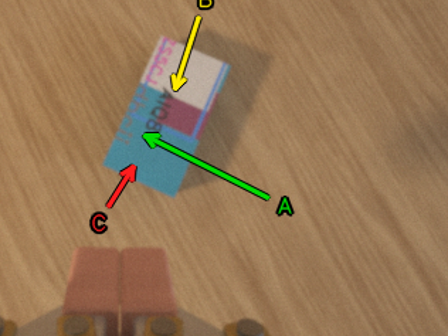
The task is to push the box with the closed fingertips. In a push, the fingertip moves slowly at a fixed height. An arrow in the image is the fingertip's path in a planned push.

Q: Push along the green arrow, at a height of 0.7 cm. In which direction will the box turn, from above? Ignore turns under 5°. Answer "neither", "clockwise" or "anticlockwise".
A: clockwise
